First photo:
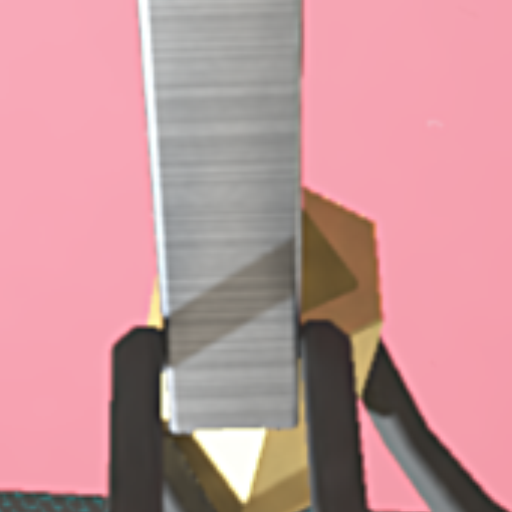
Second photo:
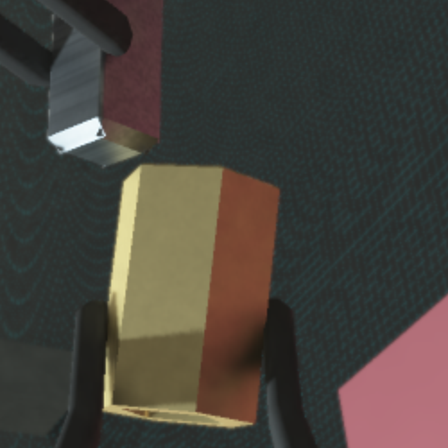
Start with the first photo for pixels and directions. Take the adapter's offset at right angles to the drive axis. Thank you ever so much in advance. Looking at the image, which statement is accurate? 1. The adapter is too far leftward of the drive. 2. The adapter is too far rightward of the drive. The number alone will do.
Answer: 2
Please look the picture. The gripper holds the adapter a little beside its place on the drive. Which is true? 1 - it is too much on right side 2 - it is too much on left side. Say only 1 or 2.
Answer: 1
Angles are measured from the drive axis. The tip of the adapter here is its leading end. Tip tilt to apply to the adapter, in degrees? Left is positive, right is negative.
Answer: +8°
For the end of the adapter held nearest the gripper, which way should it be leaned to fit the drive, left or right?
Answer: right
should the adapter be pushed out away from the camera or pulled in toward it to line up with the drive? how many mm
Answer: pulled in toward the camera, 12.3 mm
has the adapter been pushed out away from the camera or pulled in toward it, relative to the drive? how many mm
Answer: pushed out away from the camera, 12.3 mm
